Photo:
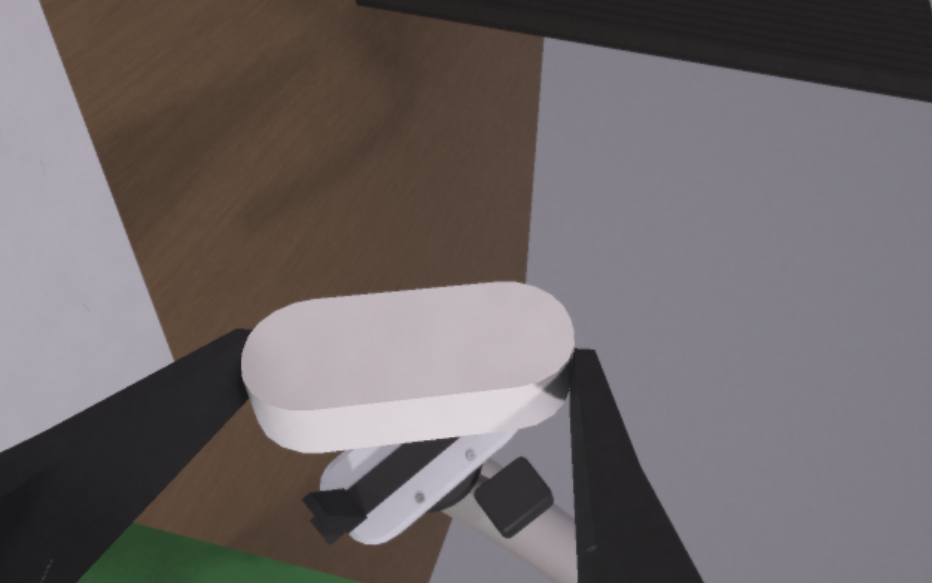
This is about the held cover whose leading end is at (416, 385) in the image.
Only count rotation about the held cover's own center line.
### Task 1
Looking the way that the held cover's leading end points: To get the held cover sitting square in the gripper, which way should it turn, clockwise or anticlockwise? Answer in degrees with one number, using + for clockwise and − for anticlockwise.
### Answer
12
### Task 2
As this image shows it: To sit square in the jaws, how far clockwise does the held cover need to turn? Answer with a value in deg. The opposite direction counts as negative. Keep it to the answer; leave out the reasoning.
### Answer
12
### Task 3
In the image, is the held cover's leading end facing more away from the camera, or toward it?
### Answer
away
